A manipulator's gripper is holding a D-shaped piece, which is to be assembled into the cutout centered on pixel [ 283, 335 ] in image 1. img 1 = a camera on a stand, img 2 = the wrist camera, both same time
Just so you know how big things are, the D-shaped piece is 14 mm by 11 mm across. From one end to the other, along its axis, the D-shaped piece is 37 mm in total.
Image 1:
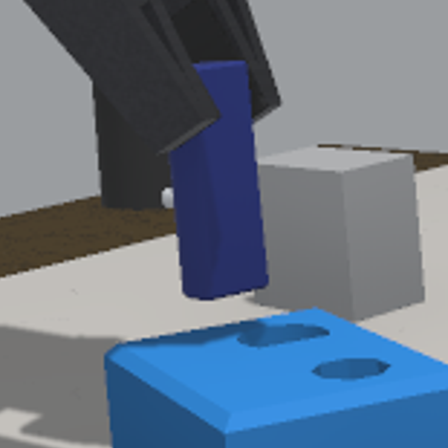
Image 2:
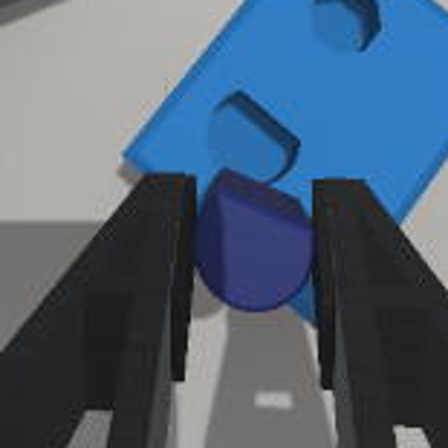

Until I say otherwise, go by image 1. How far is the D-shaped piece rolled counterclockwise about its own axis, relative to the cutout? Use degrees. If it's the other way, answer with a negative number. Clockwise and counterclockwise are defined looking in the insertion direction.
18
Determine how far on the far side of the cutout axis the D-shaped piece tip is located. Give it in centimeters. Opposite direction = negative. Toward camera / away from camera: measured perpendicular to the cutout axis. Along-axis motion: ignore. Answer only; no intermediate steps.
0.5
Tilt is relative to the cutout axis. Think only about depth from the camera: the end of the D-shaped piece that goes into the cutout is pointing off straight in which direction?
Toward the camera
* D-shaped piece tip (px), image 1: [226, 292]
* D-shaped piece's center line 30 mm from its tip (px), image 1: [207, 107]
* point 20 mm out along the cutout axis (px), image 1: [272, 211]
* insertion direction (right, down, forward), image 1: [0.09, 0.99, 0.06]
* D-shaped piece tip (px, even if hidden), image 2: [251, 209]
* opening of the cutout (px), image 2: [253, 137]
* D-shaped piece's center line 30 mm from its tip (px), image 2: [253, 236]
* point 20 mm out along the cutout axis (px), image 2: [261, 137]
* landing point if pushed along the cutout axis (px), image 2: [249, 206]
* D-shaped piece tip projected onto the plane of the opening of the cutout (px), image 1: [229, 331]
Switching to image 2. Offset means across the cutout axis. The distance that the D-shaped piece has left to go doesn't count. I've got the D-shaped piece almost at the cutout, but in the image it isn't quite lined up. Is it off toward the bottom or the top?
bottom
